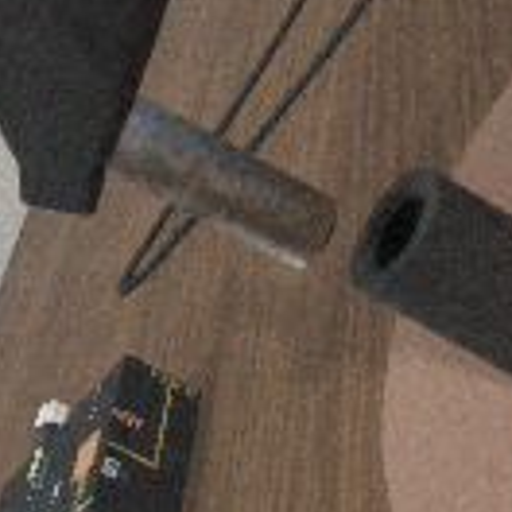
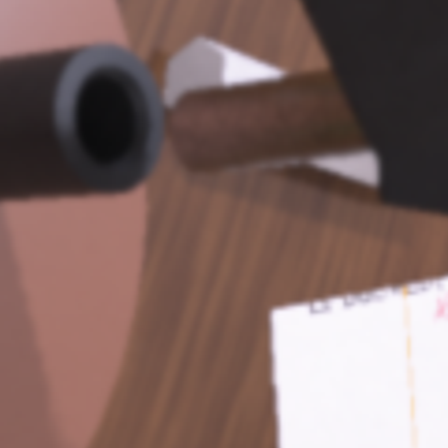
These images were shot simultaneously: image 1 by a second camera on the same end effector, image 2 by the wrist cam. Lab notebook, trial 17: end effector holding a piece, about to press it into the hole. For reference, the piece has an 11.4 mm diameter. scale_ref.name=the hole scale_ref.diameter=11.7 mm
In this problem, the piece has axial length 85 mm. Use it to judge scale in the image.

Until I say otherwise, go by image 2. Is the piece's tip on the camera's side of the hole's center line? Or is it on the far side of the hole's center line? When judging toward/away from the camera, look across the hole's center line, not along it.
far side

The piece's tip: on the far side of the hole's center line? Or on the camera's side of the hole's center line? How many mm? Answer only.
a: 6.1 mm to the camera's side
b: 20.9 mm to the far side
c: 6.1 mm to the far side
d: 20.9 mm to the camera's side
c
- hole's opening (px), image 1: x=392, y=228
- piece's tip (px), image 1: x=316, y=233
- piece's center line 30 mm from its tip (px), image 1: x=134, y=138
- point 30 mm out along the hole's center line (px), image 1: x=212, y=124
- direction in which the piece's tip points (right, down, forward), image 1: [0.87, 0.45, 0.18]
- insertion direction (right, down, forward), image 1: [0.86, 0.48, 0.15]
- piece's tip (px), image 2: x=193, y=132
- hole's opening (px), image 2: x=113, y=118
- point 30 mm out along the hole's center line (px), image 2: x=297, y=100
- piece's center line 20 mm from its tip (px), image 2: x=319, y=115
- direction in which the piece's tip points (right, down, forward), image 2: [-0.87, 0.10, 0.47]
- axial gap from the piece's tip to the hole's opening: 8.2 mm
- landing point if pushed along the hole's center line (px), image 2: x=147, y=136
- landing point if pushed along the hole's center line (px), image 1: x=363, y=260

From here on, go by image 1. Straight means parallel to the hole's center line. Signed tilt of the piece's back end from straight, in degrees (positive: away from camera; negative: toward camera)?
-2.0°

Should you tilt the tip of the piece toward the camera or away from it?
toward
